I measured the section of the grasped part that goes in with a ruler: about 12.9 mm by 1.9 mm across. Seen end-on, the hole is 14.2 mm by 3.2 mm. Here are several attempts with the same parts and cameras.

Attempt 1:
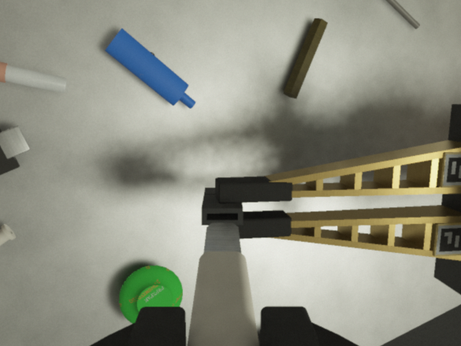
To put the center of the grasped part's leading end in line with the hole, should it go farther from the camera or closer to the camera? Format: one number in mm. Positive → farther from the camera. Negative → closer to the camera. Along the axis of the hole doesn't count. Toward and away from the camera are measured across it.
0.0
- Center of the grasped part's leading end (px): [222, 223]
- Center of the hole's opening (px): [222, 216]

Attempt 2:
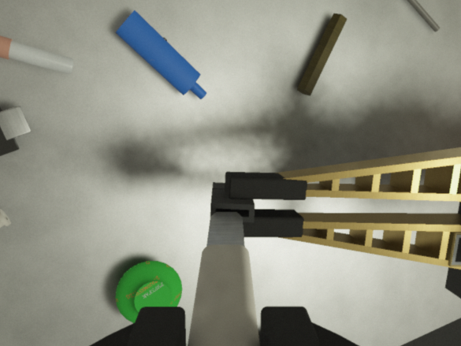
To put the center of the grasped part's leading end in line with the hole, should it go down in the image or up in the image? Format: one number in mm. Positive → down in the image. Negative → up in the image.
0.2
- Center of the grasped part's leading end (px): [226, 213]
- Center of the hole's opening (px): [232, 212]

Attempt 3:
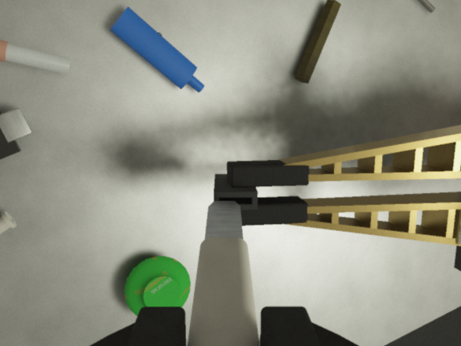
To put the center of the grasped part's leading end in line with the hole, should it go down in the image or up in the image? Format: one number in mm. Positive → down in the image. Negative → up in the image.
0.2
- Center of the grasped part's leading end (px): [224, 202]
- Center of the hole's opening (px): [235, 201]

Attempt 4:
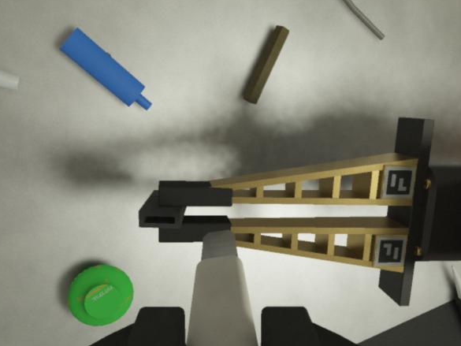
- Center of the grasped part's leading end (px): [218, 232]
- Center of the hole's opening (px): [159, 219]

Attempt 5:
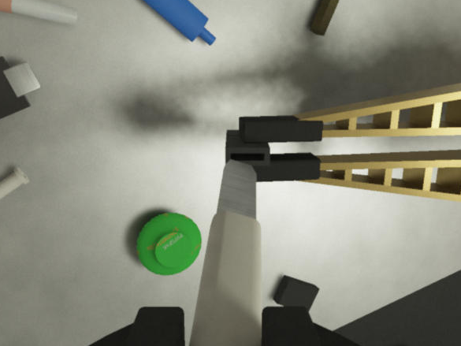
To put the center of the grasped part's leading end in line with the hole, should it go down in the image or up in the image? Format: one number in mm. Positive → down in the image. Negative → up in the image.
-0.8
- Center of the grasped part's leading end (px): [240, 163]
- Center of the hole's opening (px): [247, 156]

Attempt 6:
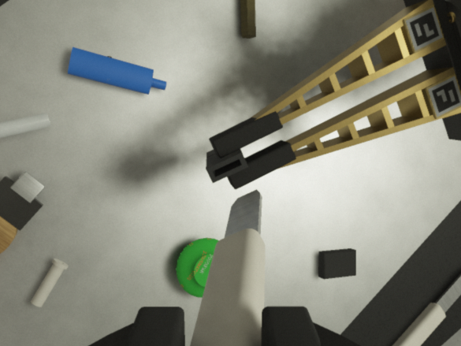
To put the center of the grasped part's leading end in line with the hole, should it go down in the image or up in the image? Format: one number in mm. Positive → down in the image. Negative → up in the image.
-4.9
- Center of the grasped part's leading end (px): [247, 194]
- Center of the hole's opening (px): [227, 168]
